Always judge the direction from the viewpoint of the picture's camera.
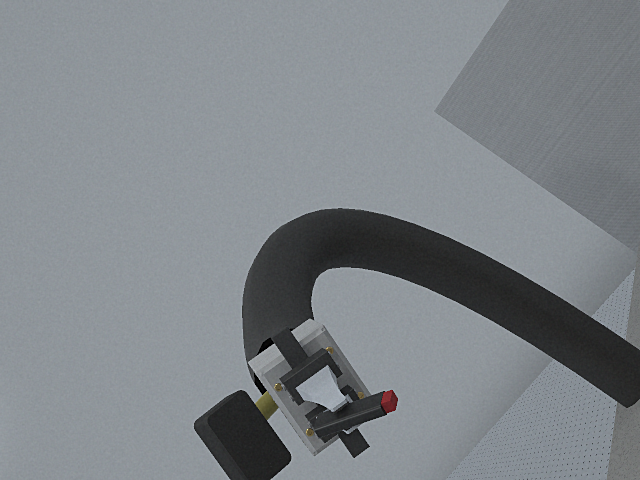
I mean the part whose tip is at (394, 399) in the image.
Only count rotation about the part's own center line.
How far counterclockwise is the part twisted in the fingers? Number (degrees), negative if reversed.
10.9
